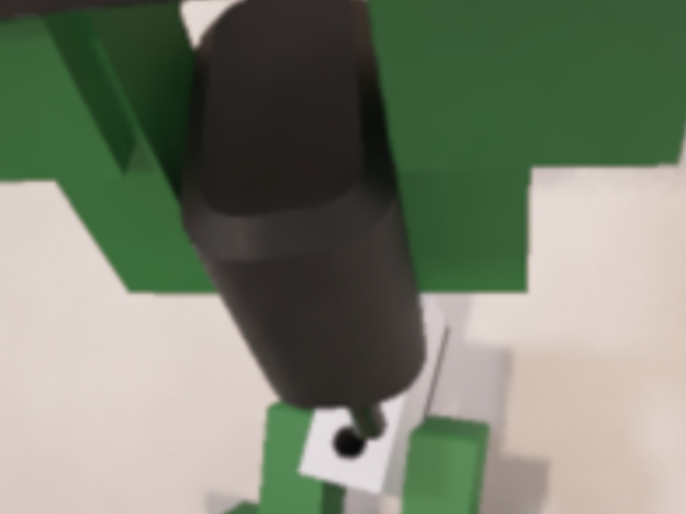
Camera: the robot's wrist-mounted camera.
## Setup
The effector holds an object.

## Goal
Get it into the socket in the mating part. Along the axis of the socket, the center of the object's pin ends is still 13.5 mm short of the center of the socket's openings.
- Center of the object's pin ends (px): (366, 363)
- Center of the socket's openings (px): (365, 382)
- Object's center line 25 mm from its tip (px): (333, 263)
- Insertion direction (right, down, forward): [0.09, 0.34, 0.93]
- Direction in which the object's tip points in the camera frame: [0.04, 0.58, 0.82]
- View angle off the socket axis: 15.6°
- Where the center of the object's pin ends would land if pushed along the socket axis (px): (384, 380)
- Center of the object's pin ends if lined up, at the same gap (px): (344, 365)
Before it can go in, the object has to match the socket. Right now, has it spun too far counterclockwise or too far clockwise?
counterclockwise
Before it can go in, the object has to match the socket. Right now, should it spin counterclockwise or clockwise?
clockwise
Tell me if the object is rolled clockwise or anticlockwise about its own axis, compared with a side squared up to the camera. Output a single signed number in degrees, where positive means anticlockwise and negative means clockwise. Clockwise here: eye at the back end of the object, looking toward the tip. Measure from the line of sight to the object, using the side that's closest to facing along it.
-11.8
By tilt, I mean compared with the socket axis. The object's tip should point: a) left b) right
b
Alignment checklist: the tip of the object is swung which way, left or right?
left
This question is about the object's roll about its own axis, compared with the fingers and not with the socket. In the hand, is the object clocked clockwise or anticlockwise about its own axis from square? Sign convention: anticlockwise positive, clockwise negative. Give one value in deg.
8.5
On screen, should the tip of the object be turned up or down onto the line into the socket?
up
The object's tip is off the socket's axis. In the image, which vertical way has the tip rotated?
Down
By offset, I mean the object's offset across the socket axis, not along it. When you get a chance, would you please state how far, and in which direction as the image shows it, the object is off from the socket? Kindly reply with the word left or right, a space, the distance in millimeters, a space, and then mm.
right 3.0 mm
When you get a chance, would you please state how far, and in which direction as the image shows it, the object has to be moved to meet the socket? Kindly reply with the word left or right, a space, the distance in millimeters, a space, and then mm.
left 3.0 mm
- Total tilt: 15.4°
